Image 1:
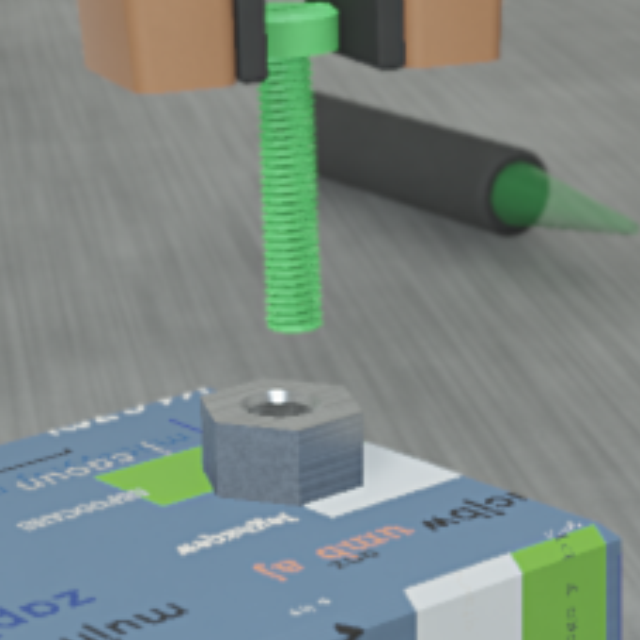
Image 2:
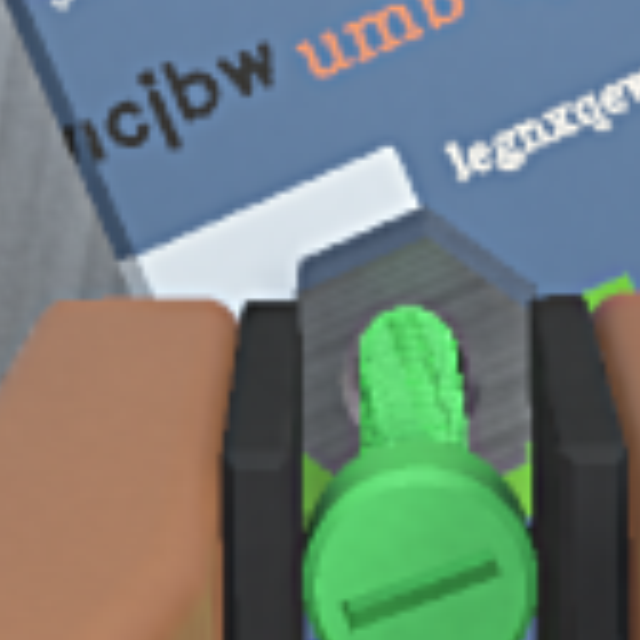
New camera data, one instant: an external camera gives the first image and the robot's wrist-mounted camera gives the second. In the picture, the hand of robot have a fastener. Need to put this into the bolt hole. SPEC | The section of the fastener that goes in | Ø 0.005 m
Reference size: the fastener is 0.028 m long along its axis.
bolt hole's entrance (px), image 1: (280, 403)
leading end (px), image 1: (294, 325)
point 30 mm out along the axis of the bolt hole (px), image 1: (273, 76)
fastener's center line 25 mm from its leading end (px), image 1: (283, 44)
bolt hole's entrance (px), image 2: (411, 378)
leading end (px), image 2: (408, 353)
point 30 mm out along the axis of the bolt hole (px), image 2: (421, 592)
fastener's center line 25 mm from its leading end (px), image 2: (419, 557)
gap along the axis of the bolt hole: 8 mm
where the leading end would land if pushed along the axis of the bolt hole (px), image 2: (406, 308)
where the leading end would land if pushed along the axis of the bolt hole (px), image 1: (296, 415)
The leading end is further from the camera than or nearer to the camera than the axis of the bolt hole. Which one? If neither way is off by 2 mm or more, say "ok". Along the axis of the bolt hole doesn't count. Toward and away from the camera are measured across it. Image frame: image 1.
nearer
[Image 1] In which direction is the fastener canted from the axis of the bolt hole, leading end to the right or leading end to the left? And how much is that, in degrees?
right, 1°
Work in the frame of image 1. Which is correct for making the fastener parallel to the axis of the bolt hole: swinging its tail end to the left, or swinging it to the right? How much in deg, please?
right, 1°
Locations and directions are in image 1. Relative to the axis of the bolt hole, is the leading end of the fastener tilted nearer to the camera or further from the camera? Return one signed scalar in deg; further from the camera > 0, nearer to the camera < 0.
-2
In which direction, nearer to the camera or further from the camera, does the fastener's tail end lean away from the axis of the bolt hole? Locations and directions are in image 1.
further
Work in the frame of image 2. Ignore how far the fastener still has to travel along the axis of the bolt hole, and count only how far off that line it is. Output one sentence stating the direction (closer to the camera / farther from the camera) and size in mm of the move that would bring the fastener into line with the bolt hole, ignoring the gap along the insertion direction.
Move it 4 mm farther from the camera.
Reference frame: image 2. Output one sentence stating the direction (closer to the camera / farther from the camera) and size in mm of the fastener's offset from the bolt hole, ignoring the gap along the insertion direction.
The fastener is 4 mm closer to the camera.
